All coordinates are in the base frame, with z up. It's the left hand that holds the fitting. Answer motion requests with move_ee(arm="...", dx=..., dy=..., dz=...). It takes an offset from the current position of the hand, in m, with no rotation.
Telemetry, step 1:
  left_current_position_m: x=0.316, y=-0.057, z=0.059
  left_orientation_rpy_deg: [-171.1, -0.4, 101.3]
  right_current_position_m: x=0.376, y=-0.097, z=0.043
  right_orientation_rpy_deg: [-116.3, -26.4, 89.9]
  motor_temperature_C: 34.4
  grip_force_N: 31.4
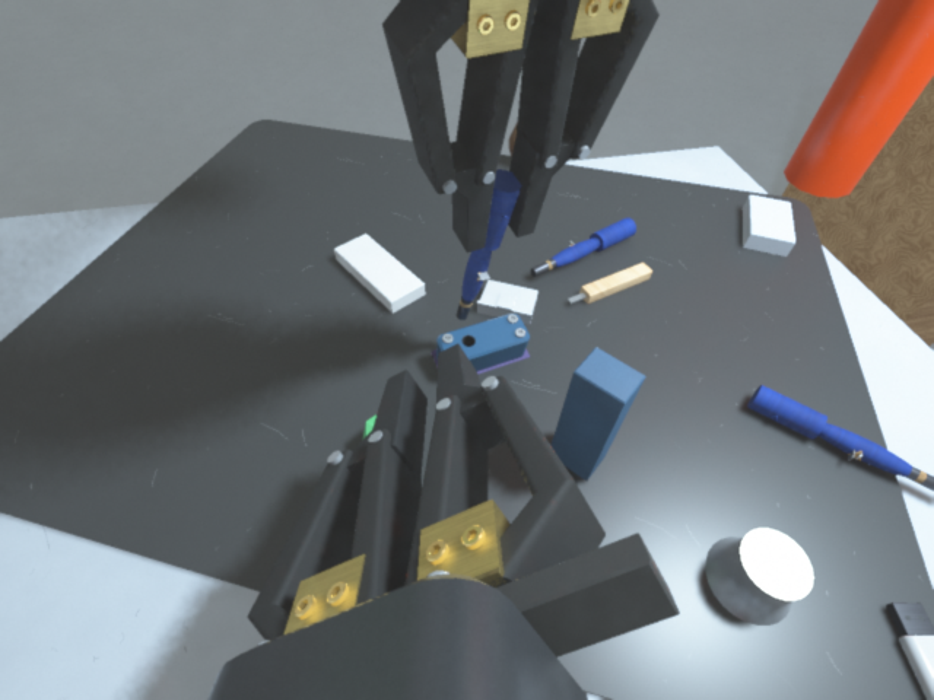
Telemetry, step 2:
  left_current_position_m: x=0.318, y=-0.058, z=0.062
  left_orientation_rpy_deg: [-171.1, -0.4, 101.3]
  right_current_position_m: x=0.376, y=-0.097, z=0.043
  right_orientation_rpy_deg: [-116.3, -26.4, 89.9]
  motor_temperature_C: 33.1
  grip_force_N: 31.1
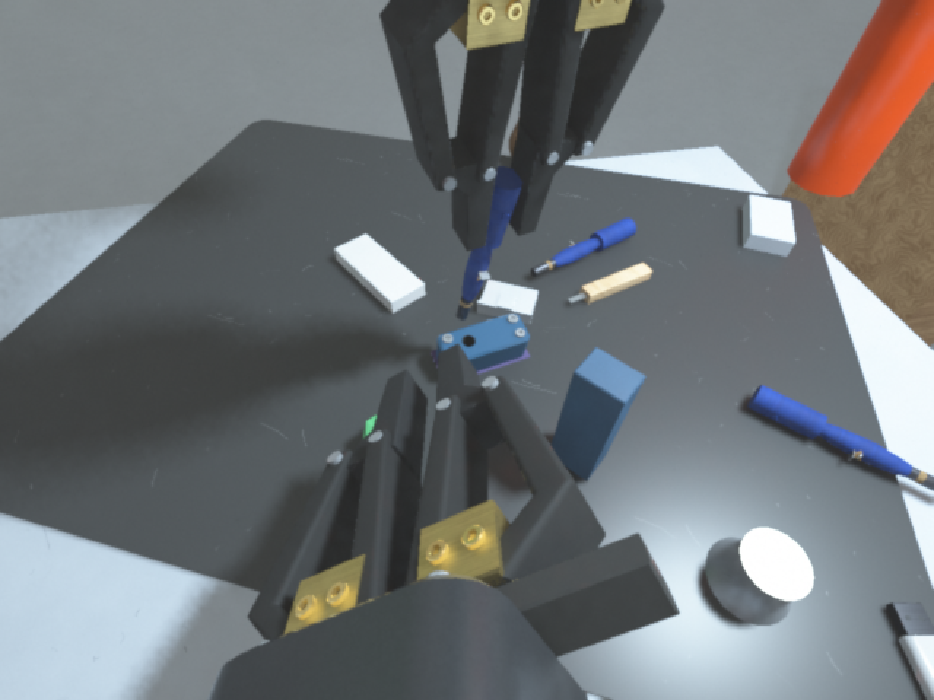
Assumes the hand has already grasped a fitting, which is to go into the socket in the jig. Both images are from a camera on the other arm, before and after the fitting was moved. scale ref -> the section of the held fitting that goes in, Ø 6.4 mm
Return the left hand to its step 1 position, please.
move_ee(arm="left", dx=-0.002, dy=0.001, dz=-0.003)
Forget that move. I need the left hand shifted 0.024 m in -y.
move_ee(arm="left", dx=0.000, dy=-0.024, dz=0.000)
